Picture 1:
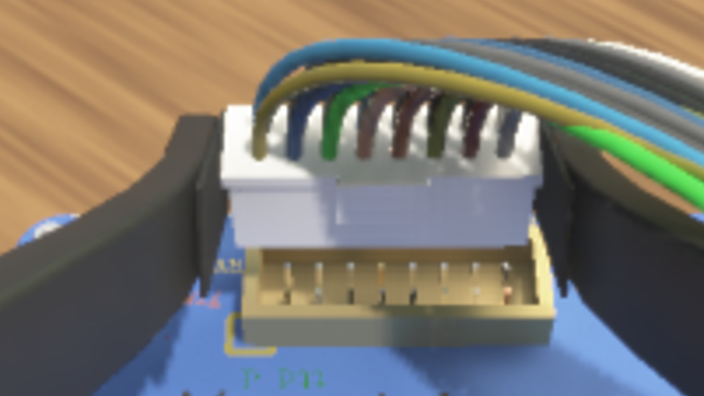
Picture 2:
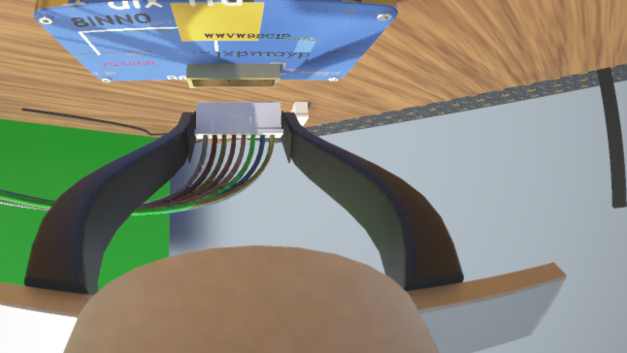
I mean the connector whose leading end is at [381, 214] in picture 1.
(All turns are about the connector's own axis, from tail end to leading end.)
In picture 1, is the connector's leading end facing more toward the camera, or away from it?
away
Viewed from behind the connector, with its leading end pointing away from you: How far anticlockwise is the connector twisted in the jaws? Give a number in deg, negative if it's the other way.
0
